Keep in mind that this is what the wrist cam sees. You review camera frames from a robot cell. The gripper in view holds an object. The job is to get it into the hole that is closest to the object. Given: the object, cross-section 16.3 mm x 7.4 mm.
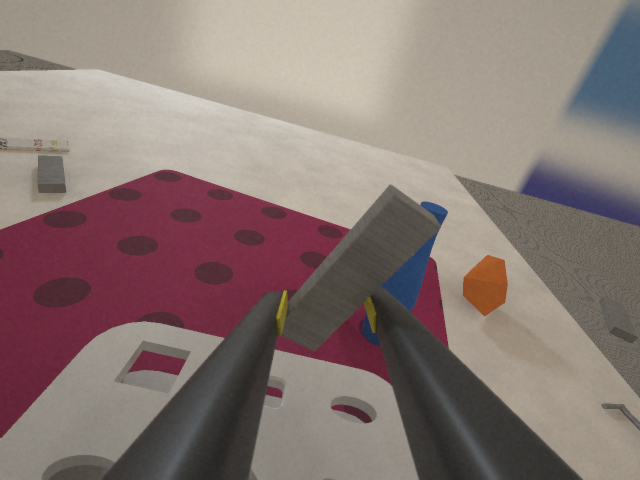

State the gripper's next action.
Swing the object's rear end 21° to the left, pivoting on its leading end. Turn it 5° clockwise, as seen from its rear end. Move the object 8.1 mm to the left and 7.1 mm toward the viewer. Then slide it straight in.

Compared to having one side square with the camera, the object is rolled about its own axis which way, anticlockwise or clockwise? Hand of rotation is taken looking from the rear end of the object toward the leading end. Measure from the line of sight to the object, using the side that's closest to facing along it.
anticlockwise
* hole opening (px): [256, 387]
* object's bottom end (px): [295, 333]
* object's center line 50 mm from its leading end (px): [395, 226]
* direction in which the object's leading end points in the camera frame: [-0.58, 0.70, 0.42]
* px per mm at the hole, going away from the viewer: 2.6
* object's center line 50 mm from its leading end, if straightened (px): [334, 198]
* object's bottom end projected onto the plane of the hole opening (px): [282, 376]
